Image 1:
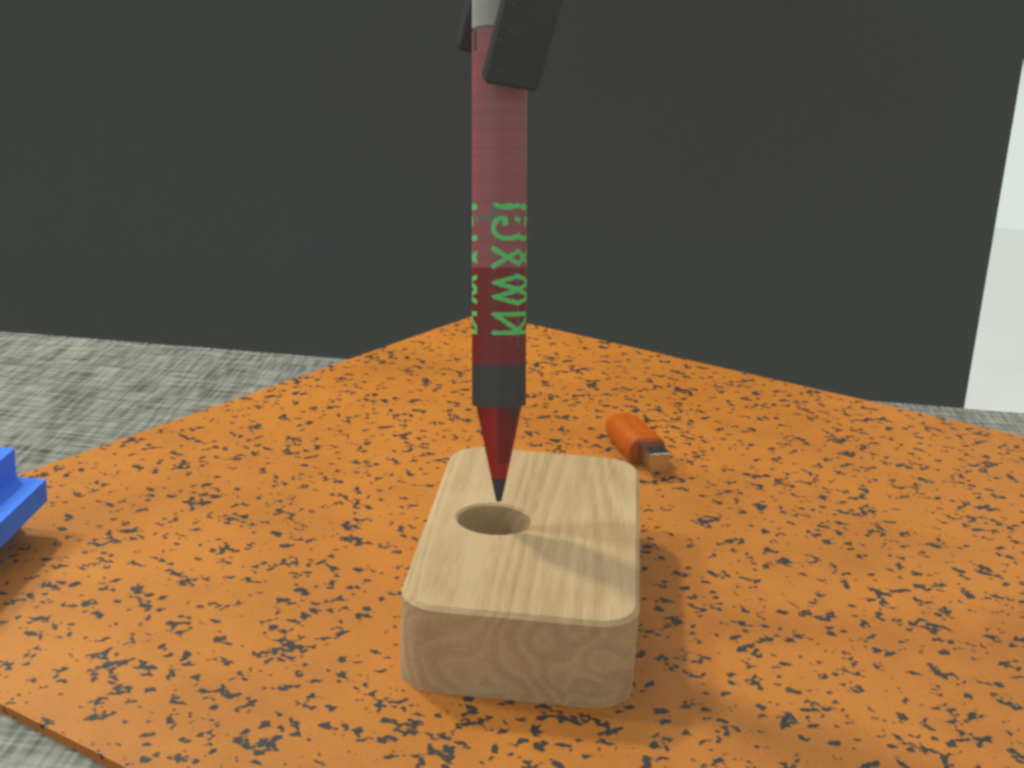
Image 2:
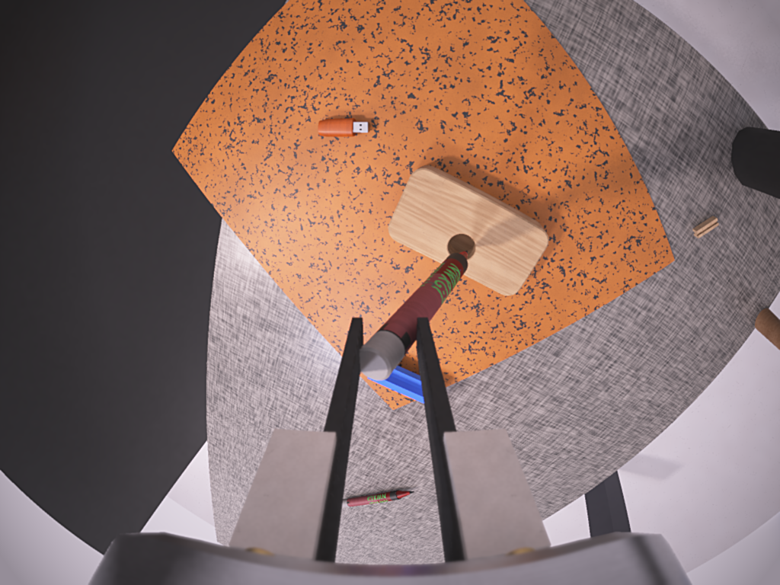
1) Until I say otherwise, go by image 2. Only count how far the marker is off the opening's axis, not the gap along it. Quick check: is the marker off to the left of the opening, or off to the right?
It's off to the right.

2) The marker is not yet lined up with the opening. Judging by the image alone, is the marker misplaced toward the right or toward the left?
Toward the right

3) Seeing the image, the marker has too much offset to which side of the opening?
The right

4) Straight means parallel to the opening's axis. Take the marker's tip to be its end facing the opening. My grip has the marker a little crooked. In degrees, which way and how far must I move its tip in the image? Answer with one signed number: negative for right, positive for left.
13°

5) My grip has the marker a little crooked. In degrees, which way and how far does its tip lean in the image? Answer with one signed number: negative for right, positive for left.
-13°

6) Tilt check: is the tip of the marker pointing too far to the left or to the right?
right
